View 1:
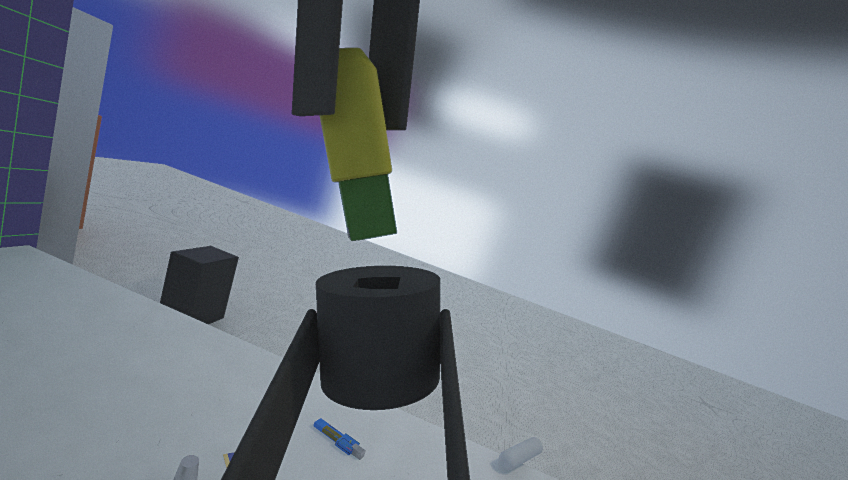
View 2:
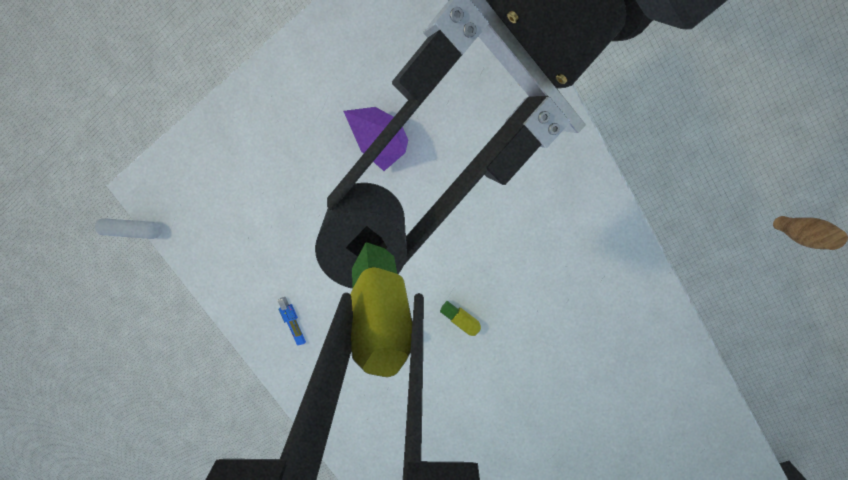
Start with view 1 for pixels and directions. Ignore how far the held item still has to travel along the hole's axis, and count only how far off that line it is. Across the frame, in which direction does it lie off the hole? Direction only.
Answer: left
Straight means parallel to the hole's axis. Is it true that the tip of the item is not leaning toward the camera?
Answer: No
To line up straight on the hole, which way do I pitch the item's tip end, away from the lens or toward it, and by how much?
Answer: Away from the lens, 2°
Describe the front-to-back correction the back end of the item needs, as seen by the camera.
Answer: Leaning toward the camera
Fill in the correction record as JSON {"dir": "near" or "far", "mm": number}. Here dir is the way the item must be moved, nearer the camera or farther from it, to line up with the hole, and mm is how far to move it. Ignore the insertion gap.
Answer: {"dir": "far", "mm": 4}
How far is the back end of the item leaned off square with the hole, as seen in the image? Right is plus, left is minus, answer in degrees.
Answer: -8°
